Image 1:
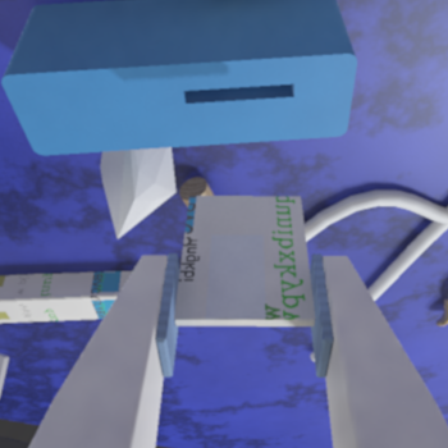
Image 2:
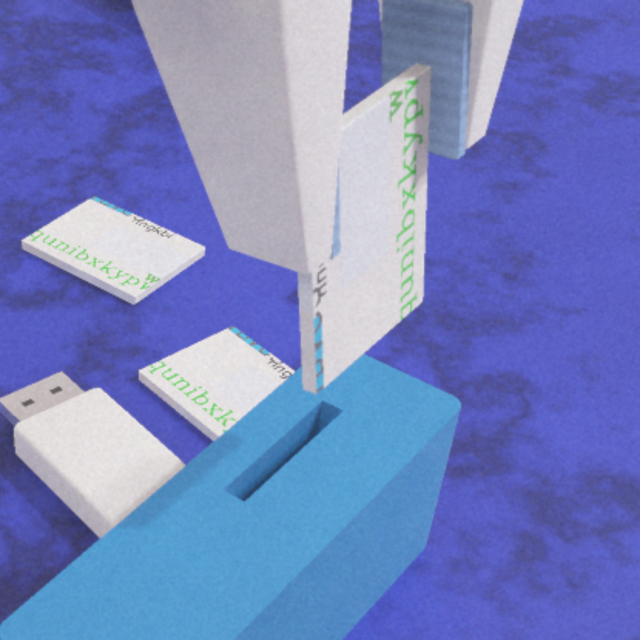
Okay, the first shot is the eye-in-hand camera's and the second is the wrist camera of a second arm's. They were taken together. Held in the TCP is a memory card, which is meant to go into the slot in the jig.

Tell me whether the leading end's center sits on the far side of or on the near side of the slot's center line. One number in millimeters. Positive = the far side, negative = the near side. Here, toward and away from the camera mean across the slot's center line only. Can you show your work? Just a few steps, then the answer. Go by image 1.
Image 1: leading end at [245, 199], slot at [239, 94]
Image 2: leading end at [364, 344], slot at [285, 448]
Let g be the gap along the axis, d the offset away from image 1's camera, and s the offset to the right in image 1
s ≈ -0.5 mm
In image 1 it looks 22.4 mm out along the axis: 0.61 g + 0.79 d = 22.4
In image 2 it looks 14.5 mm out along the axis: 0.75 g - 0.32 d + 0.58 s = 14.5
Solving: g = 23.9 mm, d = 9.9 mm
So: 9.9
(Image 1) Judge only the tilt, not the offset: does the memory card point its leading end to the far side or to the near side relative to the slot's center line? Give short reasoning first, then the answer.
If it were straight, the memory card would be seen about 49° from end-on
It's seen about 41° from end-on
Its rear end leans 49 - 41 = 8° to the near side, so its leading end points to the far side
So: Far side
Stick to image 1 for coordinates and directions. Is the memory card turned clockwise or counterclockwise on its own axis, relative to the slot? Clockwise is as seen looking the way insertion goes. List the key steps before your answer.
Across its leading end, its midline runs from [189, 198] to [300, 199]
Matched to the slot, that would run from [190, 200] to [300, 197]
So it's rolled about 2° clockwise
So: Clockwise
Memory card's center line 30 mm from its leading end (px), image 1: [244, 313]
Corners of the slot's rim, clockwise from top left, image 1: [183, 90], [294, 83], [294, 97], [185, 103]
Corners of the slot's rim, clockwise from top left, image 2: [222, 489], [322, 400], [343, 410], [244, 501]
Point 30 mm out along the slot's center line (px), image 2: [306, 274]
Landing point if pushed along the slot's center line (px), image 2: [341, 480]
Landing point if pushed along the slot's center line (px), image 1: [240, 126]
